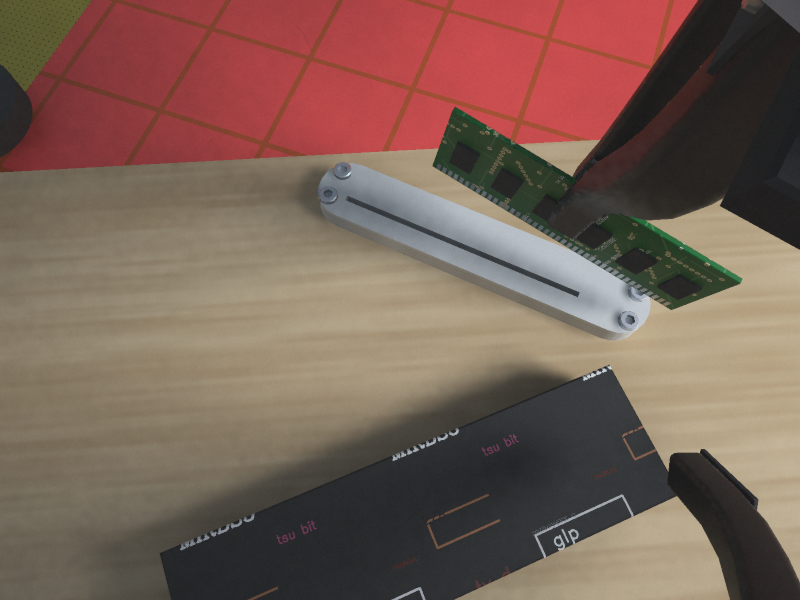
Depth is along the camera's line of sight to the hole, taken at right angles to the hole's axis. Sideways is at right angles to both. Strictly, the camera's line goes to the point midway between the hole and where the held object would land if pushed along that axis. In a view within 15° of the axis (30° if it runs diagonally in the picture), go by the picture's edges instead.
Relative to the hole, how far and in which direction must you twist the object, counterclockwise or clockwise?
Twist it 5° counterclockwise.

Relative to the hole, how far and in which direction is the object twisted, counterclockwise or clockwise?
It's twisted 5° clockwise.

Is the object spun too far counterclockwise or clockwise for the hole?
Clockwise

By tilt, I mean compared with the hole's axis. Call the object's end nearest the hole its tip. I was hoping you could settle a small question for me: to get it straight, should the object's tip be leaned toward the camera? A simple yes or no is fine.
Yes

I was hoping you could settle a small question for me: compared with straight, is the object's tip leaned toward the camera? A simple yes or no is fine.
No

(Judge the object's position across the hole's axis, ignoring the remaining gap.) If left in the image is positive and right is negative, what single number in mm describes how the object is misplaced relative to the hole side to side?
-26.7 mm

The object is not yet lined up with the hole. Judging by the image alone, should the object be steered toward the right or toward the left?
Toward the left

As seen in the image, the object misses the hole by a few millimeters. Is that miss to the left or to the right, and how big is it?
To the right, 26.7 mm

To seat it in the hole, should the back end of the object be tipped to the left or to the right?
left
